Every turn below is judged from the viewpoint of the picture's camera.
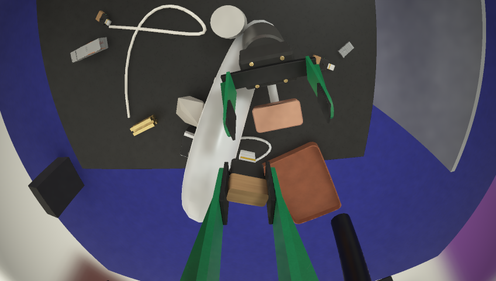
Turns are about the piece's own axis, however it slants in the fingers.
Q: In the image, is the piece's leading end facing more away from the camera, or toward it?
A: away
